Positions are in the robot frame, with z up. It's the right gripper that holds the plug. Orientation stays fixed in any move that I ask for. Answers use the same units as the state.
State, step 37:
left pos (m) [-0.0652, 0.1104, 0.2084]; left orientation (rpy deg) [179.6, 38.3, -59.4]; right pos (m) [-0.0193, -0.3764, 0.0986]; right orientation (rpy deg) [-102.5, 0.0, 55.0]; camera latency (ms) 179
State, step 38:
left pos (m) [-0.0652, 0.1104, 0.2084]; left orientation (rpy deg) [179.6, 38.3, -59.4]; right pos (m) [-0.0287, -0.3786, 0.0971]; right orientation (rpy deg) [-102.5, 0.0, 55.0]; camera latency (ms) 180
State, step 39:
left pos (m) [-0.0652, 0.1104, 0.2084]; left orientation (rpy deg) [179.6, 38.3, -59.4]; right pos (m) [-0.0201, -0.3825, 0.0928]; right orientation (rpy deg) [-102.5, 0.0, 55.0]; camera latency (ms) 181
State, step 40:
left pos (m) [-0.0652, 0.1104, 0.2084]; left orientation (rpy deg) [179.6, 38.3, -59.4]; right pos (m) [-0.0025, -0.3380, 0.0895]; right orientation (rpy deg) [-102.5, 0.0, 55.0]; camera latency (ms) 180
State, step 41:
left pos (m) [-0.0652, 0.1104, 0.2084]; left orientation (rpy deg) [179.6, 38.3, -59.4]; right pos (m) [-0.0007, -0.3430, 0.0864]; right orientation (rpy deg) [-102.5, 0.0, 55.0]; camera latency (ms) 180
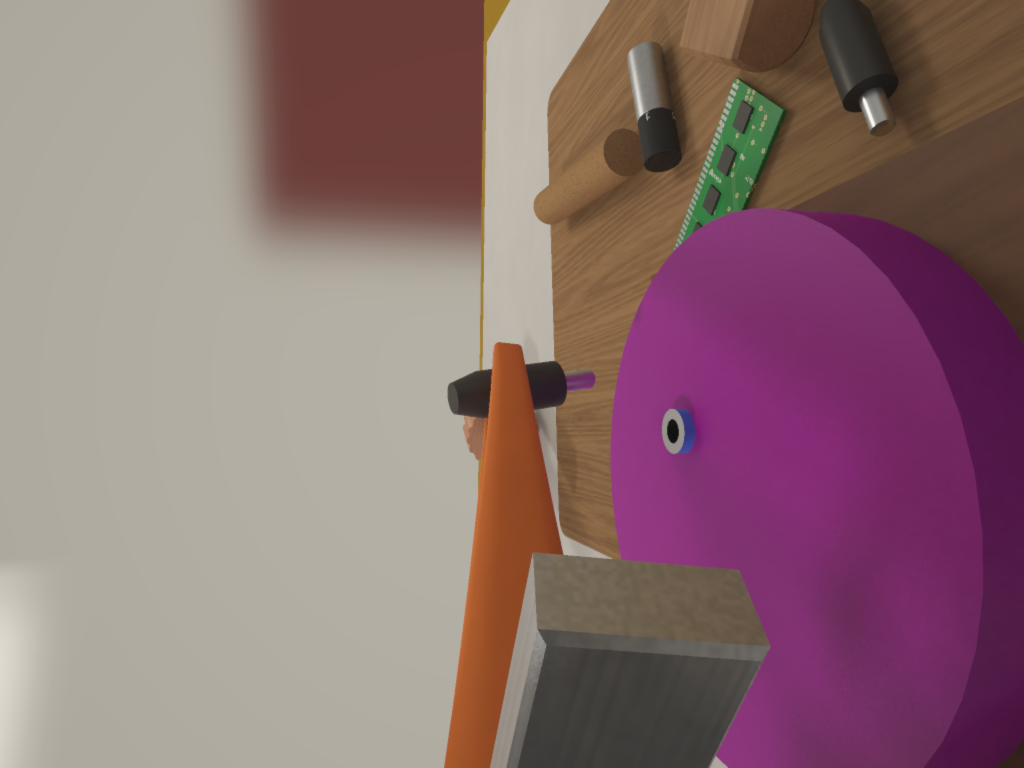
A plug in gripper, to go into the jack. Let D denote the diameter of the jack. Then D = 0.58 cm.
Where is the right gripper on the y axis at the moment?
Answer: -0.3430 m
